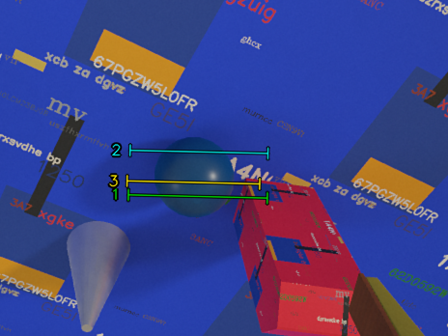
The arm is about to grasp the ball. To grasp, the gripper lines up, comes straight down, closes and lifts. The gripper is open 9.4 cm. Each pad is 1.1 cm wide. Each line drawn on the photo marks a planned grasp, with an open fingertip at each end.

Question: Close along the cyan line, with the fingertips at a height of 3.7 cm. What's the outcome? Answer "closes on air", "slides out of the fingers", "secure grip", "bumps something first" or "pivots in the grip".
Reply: slides out of the fingers
